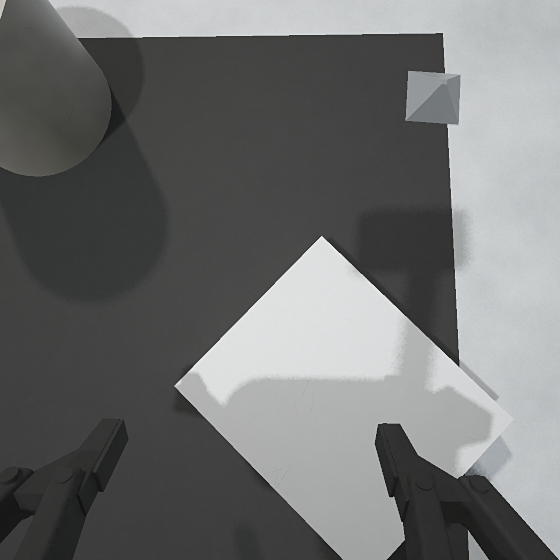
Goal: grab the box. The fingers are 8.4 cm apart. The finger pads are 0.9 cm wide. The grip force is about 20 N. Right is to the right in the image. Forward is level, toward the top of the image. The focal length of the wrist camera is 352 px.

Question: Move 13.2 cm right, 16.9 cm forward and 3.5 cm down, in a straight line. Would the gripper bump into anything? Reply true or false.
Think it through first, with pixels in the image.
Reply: Path of the gripper's tip: [251, 431] to [539, 37]
Height above the table: 7.3 cm to 3.8 cm
Nothing is in the way.
Answer: false
